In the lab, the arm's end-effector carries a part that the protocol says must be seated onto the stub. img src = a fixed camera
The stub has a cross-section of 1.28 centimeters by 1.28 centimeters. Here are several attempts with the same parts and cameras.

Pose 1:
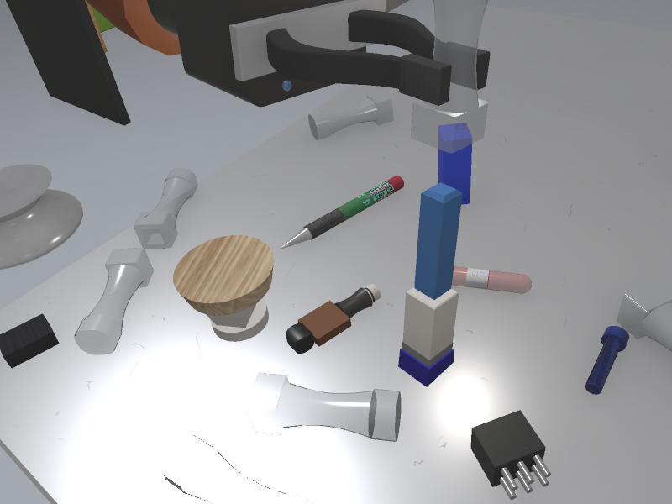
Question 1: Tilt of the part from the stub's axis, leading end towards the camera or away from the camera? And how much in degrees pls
0.0 deg
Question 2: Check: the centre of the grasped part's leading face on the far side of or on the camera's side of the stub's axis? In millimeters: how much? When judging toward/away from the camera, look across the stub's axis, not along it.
0.0 mm
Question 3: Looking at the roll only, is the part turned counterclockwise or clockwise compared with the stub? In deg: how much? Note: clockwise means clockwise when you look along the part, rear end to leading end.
0.0 deg
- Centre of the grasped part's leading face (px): (447, 137)
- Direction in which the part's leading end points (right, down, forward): [0.01, 0.82, 0.58]

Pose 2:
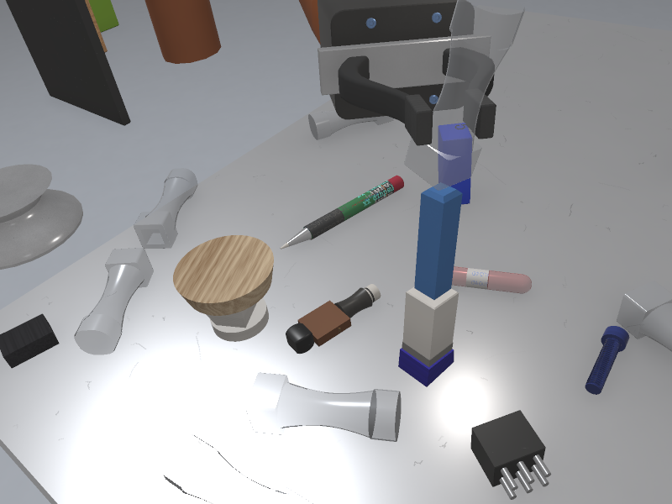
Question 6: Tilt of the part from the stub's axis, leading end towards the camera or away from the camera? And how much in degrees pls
Away, 5.6 deg
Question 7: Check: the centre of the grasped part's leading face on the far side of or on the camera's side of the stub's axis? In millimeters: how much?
Far side, 3.0 mm
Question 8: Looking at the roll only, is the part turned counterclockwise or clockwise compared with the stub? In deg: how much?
Clockwise, 2.9 deg
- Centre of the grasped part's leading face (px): (437, 170)
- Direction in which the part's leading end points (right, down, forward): [-0.16, 0.73, 0.67]

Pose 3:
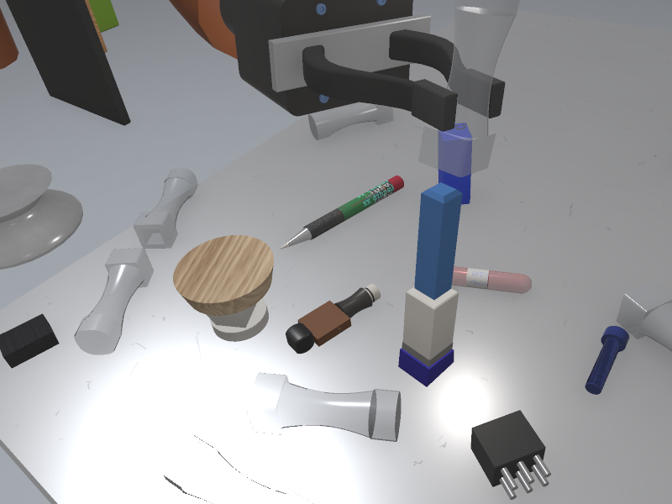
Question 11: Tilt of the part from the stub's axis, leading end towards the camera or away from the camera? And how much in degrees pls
Towards, 7.5 deg
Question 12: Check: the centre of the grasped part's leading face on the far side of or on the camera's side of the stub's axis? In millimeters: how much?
Camera's side, 2.3 mm
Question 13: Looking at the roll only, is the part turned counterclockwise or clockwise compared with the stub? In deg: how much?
Counterclockwise, 3.2 deg
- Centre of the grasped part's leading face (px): (453, 164)
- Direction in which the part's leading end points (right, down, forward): [-0.11, 0.87, 0.48]

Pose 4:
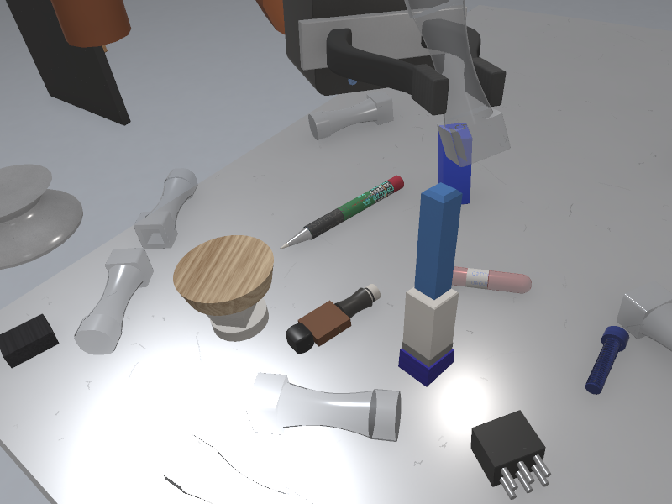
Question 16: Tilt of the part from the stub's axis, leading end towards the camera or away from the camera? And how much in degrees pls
Towards, 6.2 deg
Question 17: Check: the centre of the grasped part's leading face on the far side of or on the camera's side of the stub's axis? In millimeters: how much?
Far side, 4.9 mm
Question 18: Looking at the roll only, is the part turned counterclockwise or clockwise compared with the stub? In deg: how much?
Clockwise, 32.5 deg
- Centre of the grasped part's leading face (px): (477, 152)
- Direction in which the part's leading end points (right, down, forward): [0.34, 0.86, 0.39]

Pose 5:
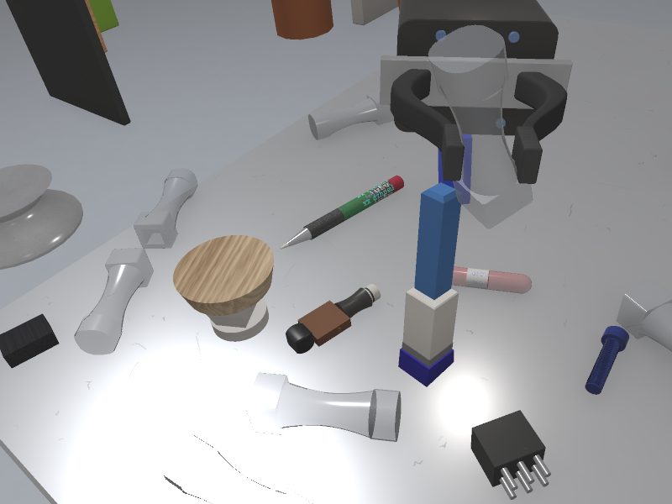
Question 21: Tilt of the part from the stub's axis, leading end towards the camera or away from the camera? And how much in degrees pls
Away, 20.1 deg
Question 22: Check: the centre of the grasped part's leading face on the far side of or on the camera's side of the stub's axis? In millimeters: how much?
Camera's side, 14.8 mm
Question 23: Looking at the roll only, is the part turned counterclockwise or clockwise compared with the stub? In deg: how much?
Clockwise, 17.7 deg
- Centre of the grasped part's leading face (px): (494, 200)
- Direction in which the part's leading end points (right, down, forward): [0.31, 0.59, 0.75]

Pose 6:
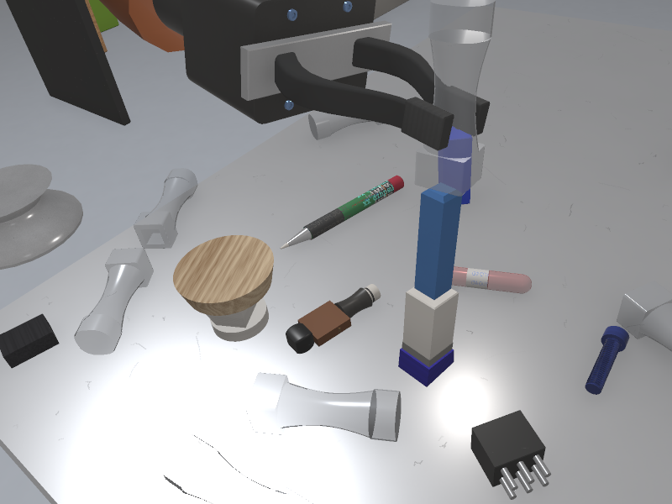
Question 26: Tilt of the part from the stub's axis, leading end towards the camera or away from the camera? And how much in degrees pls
Towards, 2.1 deg
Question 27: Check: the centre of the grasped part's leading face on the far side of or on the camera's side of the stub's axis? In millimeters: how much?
Camera's side, 0.4 mm
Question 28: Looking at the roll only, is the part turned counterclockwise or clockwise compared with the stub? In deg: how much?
Counterclockwise, 13.0 deg
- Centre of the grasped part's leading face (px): (448, 180)
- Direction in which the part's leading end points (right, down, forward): [0.02, 0.84, 0.54]

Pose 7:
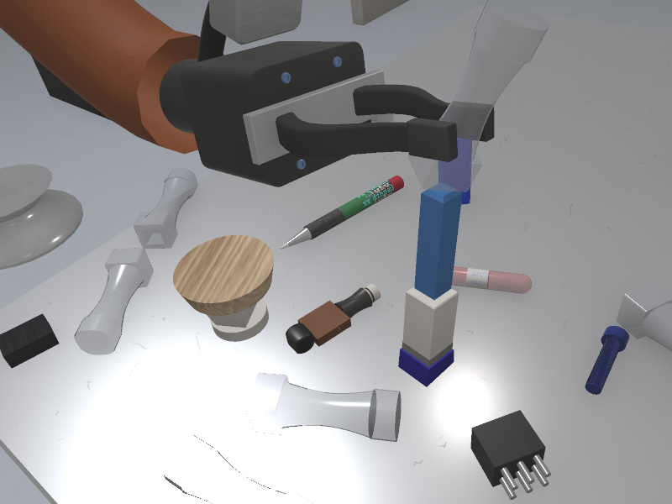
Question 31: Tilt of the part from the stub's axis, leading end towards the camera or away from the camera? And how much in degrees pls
Away, 6.2 deg
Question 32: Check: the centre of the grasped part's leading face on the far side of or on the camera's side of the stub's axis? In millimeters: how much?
Far side, 0.9 mm
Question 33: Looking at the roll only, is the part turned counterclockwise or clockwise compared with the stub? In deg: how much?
Clockwise, 27.7 deg
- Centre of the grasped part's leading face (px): (437, 174)
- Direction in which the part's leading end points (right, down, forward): [-0.29, 0.68, 0.67]

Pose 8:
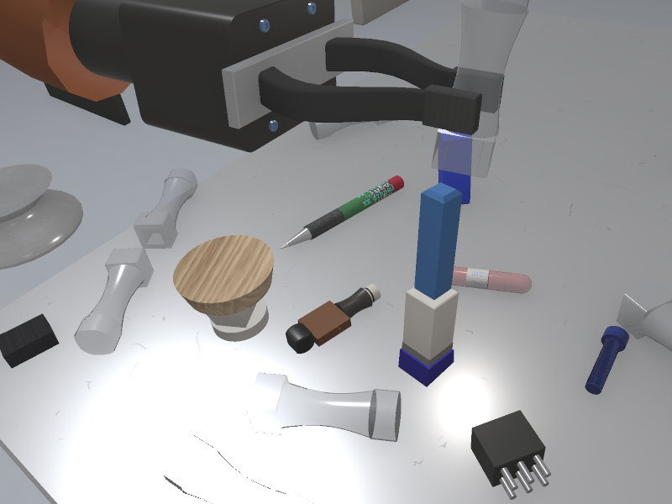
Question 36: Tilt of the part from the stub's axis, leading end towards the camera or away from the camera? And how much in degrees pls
Towards, 1.4 deg
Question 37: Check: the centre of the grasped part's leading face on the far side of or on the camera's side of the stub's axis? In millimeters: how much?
Camera's side, 8.5 mm
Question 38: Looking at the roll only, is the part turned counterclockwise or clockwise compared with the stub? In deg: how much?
Counterclockwise, 31.8 deg
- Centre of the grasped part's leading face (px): (461, 162)
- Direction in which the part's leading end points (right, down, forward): [-0.09, 0.82, 0.57]
